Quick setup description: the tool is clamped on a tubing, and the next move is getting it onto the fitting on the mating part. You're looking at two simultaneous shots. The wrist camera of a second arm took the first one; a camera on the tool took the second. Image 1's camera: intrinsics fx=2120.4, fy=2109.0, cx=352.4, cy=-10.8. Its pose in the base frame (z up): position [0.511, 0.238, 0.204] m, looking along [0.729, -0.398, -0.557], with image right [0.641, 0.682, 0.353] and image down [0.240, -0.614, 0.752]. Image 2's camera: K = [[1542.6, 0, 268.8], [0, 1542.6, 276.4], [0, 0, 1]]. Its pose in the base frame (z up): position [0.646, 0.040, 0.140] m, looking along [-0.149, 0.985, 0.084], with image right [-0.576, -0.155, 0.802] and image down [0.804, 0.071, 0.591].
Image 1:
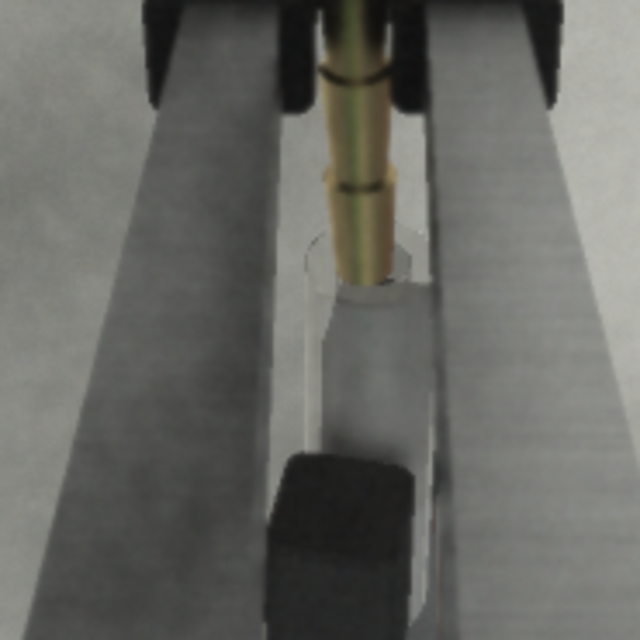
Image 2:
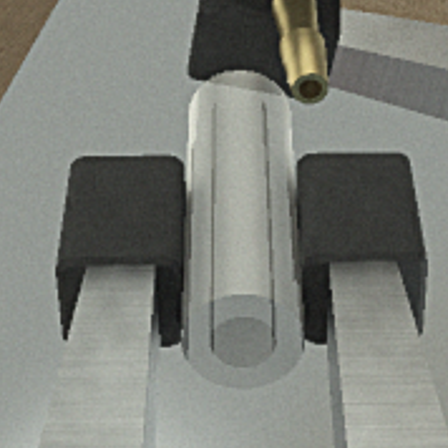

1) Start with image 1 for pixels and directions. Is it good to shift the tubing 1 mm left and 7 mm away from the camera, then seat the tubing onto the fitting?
No. That move goes the wrong way. Swing the tubing's tail end 3° right and 5° towards the camera, pivoting on its leading end. Move the tubing 1 mm left and 7 mm towards the camera. Then slide it straight on.

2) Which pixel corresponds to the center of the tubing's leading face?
(373,260)

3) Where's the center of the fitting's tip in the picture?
(364,269)

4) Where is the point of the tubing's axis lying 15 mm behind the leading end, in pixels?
(369,427)

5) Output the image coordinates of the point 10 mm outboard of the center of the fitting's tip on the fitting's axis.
(369,397)

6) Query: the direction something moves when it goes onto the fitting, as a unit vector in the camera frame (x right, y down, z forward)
[-0.04, -0.87, -0.48]

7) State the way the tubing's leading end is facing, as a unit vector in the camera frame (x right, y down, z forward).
[0.01, -0.83, -0.55]

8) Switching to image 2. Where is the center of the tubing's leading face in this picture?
(239,112)

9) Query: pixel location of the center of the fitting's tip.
(310,89)

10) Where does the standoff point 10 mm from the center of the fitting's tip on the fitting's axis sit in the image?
(323,154)

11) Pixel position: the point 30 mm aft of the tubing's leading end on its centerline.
(243,329)

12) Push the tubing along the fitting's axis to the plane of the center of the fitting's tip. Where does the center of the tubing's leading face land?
(235,84)

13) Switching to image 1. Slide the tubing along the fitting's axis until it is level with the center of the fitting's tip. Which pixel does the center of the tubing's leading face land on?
(371,204)

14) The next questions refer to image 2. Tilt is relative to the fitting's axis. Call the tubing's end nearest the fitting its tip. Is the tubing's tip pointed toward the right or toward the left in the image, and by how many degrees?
Toward the right, 3°

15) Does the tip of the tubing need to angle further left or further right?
Further left
